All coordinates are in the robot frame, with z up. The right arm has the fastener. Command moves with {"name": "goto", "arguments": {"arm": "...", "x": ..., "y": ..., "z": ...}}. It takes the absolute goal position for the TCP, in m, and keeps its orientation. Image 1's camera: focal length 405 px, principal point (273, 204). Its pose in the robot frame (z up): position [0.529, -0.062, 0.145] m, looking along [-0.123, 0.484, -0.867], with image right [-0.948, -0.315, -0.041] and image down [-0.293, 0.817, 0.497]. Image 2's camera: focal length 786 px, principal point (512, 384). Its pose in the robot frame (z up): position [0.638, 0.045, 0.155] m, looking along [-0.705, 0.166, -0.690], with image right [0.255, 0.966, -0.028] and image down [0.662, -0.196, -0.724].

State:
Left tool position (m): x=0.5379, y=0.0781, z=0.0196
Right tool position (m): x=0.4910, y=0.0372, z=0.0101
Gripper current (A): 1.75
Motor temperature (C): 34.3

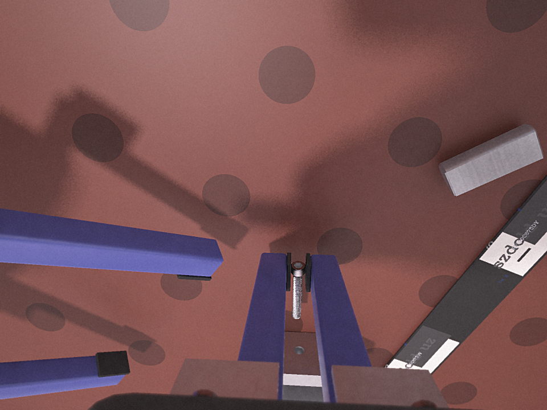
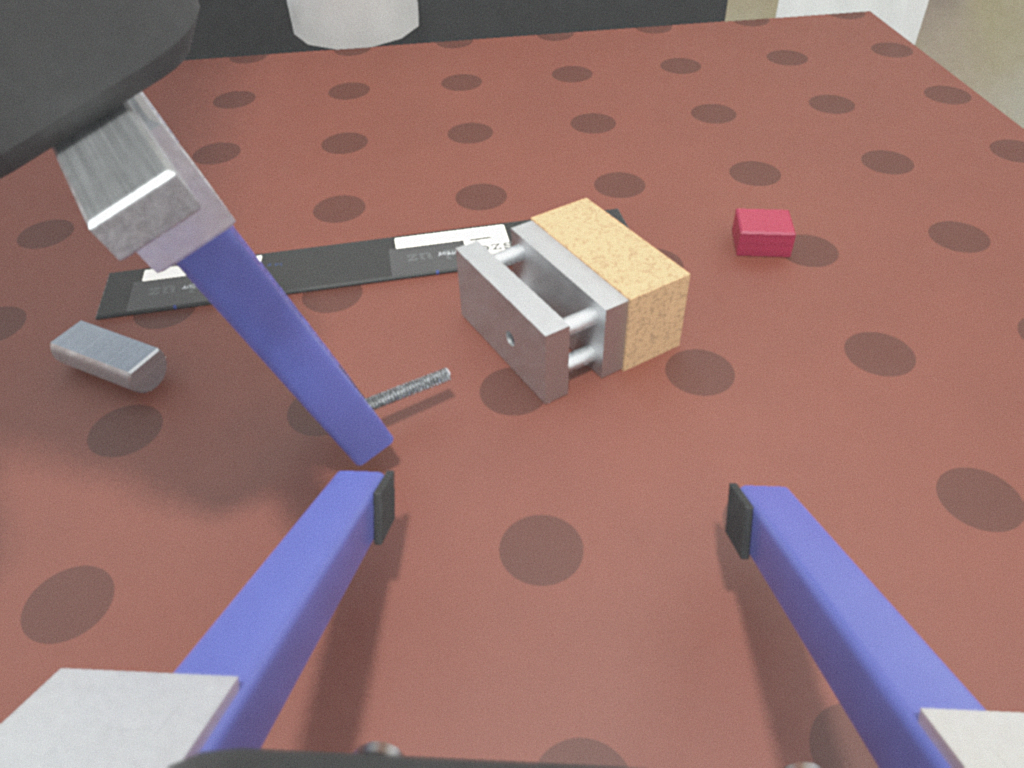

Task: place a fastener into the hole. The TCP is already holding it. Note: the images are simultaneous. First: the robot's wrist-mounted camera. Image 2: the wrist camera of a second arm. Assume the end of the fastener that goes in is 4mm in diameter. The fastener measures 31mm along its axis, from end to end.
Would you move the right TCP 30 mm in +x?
{"name": "goto", "arguments": {"arm": "right", "x": 0.5210, "y": 0.0372, "z": 0.0101}}
